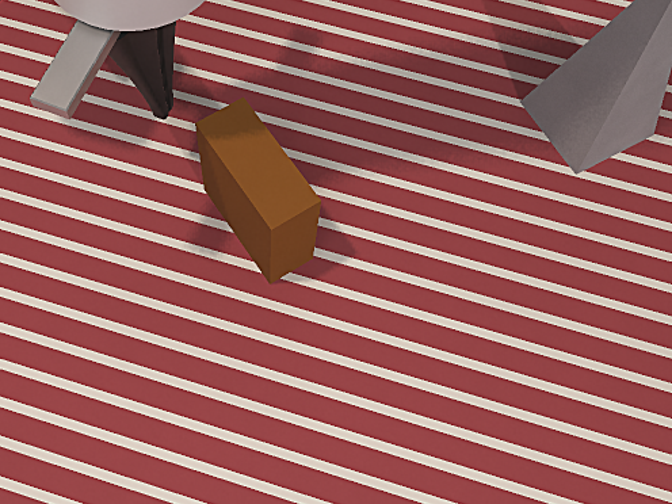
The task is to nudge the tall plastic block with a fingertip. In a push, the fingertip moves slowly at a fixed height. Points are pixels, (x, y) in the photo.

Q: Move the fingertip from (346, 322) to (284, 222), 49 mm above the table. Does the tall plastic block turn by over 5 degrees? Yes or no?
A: No

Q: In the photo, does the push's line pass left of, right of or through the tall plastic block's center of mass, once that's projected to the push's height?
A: Through it

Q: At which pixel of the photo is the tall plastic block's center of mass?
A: (257, 194)

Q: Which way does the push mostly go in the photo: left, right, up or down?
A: up
